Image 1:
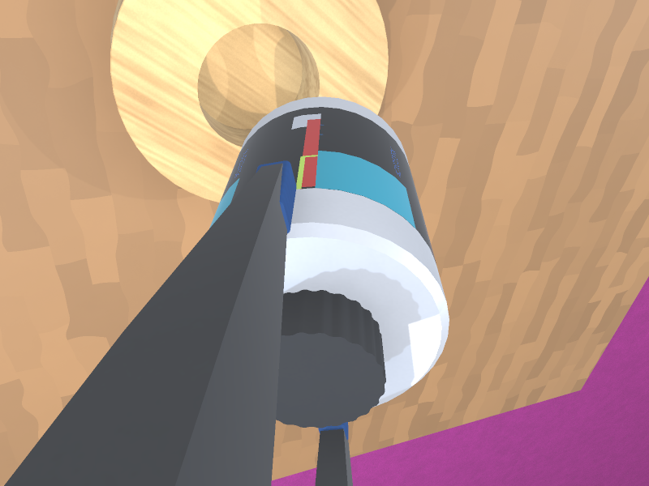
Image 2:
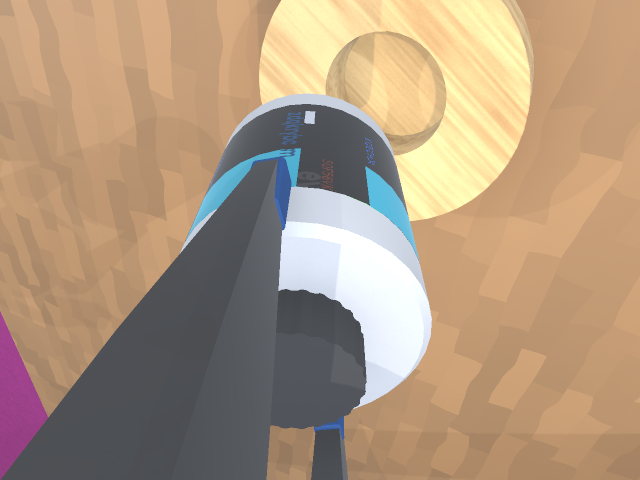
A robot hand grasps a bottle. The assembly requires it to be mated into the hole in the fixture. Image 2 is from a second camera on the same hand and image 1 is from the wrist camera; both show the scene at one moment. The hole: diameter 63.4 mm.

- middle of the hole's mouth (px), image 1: (261, 90)
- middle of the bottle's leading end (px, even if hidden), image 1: (322, 178)
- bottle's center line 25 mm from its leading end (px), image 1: (320, 216)
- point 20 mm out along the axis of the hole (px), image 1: (271, 103)
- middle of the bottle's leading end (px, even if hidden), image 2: (309, 176)
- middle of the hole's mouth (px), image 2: (383, 97)
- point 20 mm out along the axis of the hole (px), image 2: (371, 110)
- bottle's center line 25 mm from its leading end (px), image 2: (306, 214)
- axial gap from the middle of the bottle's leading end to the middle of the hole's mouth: 96 mm
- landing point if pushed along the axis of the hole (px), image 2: (385, 93)
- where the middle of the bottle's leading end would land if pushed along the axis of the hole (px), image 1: (259, 95)
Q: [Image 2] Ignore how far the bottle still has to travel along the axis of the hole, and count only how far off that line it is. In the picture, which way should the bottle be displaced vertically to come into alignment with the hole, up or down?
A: Down
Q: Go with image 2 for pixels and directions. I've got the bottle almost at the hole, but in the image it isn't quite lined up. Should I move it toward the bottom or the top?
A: bottom
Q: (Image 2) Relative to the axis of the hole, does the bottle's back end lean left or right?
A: right
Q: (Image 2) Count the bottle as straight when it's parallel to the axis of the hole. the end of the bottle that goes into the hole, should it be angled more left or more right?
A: right
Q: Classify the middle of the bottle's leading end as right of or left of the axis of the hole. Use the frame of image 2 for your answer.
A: right
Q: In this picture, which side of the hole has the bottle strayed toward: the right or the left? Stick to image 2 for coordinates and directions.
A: It has strayed toward the right.
